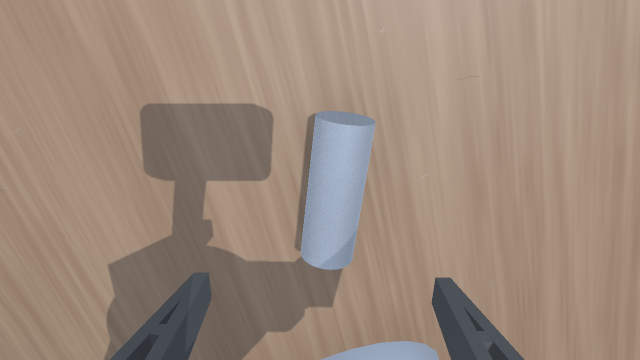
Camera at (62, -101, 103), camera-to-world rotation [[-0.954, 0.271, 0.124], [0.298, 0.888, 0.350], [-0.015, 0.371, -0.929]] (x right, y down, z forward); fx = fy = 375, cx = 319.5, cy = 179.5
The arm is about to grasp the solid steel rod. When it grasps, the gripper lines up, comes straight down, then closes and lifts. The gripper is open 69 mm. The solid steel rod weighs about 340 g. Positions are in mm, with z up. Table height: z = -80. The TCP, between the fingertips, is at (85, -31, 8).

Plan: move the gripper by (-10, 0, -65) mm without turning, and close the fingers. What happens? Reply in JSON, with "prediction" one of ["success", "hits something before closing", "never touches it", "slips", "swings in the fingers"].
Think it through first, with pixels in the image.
Open fingertips: (270, 192) and (418, 194)
Their height above the table: 23 mm
Way in: clear.
The fingers overlap it by 4 mm from their tips.
They meet a corner or a slope.
That's too steep for friction to hold.
Answer: {"prediction": "slips"}

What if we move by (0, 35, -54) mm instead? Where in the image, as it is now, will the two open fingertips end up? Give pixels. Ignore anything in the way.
(272, 271) and (417, 274)

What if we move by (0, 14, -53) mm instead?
(256, 235) and (408, 238)

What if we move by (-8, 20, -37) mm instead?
(273, 262) and (438, 265)
